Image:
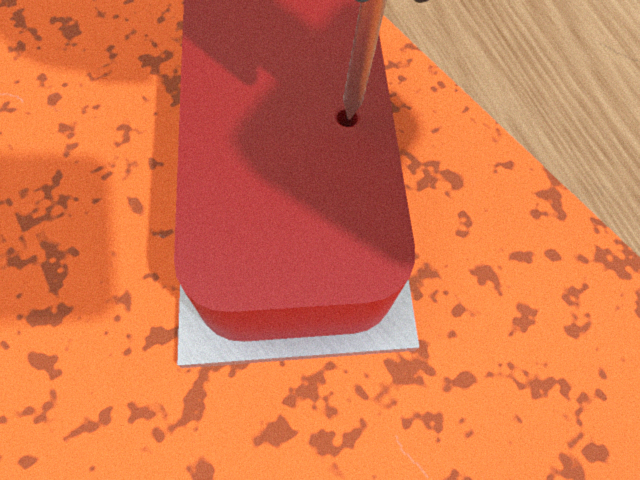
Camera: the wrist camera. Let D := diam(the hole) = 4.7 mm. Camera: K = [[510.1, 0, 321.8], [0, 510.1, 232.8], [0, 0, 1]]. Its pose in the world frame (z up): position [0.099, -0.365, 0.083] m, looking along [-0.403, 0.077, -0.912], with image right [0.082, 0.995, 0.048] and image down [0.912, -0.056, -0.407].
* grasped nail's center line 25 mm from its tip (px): (369, 23)
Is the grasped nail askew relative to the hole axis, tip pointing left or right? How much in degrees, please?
left, 1.9°
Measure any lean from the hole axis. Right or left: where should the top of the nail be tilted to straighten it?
left
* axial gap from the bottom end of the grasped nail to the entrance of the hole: 3 mm
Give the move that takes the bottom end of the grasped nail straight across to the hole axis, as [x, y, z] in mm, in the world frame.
[-2.5, 0.2, 0.0]
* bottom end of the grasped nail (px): (349, 118)
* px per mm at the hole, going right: 4.7
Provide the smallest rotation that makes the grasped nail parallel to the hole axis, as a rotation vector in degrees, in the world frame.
[2, 0, 0]
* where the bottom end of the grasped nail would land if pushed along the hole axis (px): (347, 126)
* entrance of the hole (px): (347, 116)
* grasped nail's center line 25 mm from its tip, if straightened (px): (363, 22)
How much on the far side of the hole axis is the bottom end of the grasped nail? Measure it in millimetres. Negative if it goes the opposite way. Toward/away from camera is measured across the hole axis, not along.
-2
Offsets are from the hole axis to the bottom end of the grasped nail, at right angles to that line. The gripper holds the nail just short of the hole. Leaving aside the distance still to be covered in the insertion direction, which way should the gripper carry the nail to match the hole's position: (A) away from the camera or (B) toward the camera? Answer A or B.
A
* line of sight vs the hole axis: 37.3°
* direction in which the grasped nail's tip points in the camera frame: [-0.08, 0.41, 0.91]
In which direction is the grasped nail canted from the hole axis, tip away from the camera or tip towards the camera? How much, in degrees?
towards, 0.3°
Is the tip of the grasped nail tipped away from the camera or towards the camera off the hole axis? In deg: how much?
towards, 0.3°
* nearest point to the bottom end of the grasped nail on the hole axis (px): (348, 108)
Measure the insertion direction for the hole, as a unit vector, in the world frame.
[0.00, 0.00, -1.00]
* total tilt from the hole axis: 1.9°
